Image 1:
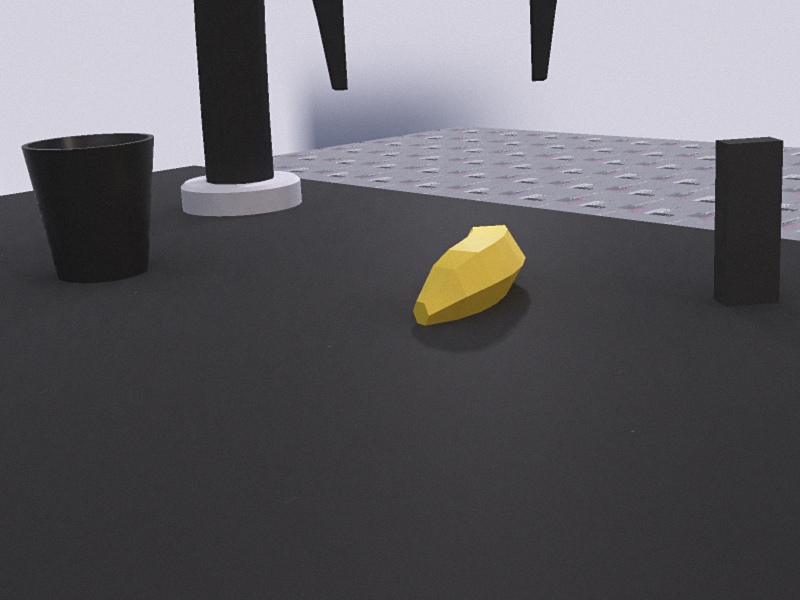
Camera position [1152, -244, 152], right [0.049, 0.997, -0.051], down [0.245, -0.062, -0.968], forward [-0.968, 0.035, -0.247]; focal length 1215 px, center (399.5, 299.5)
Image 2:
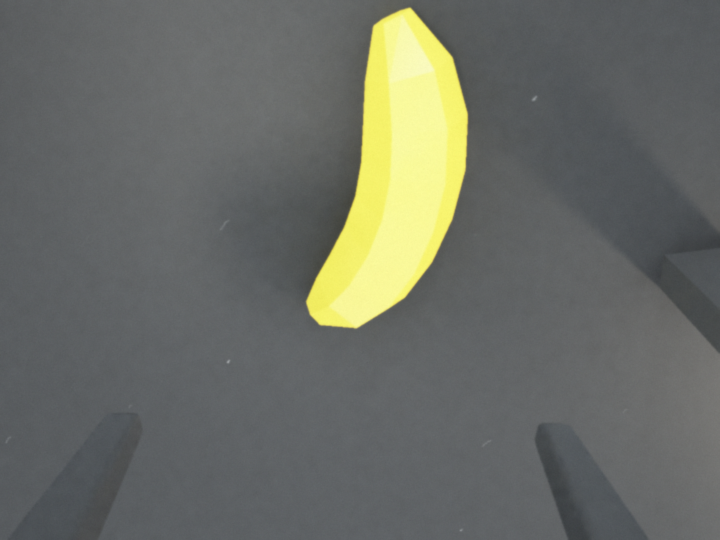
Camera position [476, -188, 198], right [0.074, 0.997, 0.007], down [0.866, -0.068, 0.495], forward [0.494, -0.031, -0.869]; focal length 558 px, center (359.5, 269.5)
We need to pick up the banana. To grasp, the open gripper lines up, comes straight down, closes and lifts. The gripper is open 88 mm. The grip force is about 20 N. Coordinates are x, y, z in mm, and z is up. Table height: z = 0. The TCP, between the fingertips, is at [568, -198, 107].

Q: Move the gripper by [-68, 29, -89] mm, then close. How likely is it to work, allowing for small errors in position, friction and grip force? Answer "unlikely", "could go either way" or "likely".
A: unlikely
